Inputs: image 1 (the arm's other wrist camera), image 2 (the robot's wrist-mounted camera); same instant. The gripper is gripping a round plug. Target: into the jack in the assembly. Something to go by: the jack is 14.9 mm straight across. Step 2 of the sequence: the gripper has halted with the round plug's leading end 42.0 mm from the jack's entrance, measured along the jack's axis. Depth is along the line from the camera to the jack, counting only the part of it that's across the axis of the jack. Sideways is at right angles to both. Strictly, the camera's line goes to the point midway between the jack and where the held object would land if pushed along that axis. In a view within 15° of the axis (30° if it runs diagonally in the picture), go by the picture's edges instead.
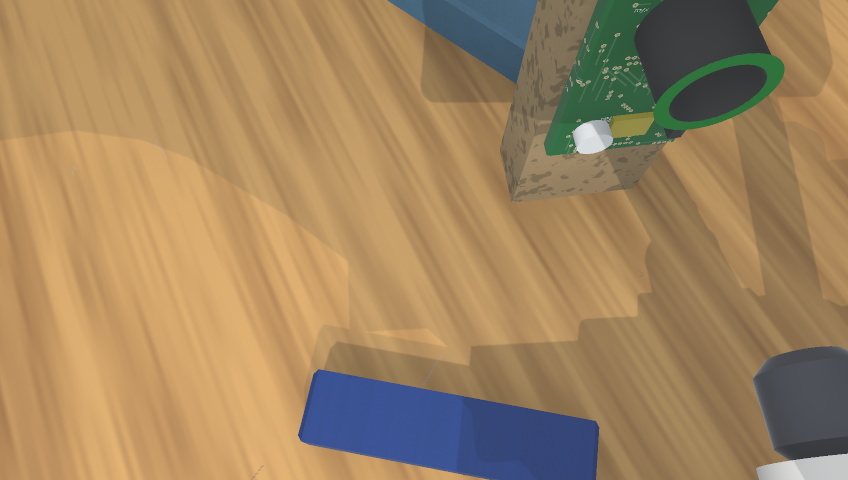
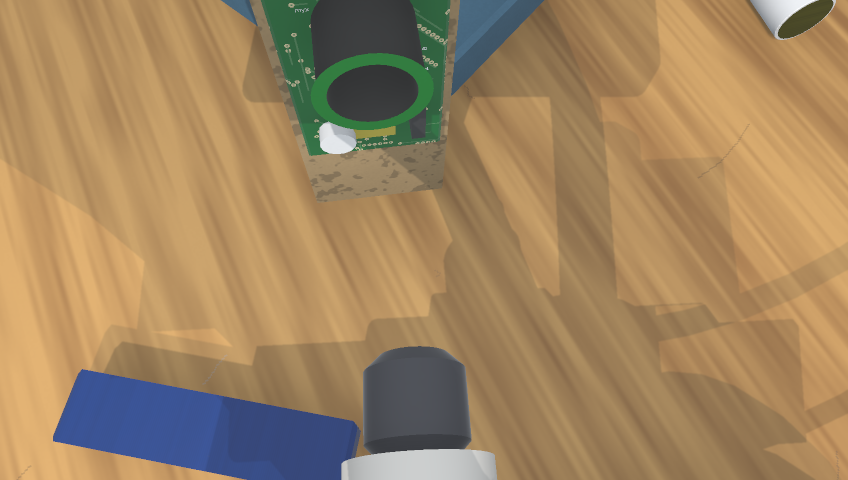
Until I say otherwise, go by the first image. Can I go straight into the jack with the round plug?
No. Tilt the round plug's tail end 6.6 degrees further from the camera, pivoting on its tip. Move the round plug 2.0 mm to the right and 4.5 mm nearer to the camera. Then guide it straight in.
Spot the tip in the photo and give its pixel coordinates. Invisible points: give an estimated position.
[803, 356]
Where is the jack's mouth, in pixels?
[716, 95]
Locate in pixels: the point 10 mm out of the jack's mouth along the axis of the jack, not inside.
[737, 147]
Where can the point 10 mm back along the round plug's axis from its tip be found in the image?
[829, 429]
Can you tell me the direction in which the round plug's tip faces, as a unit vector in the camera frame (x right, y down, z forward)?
[-0.05, -0.89, 0.46]
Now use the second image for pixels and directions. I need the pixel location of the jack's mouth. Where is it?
[373, 95]
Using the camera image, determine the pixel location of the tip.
[413, 356]
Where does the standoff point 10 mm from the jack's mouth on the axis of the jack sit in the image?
[379, 147]
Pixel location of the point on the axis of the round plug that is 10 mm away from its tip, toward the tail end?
[417, 429]
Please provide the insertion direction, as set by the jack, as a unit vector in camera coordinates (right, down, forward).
[-0.14, -0.91, 0.38]
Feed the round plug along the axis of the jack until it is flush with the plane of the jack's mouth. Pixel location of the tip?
[380, 111]
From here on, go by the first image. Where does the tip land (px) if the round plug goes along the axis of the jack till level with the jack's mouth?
[708, 111]
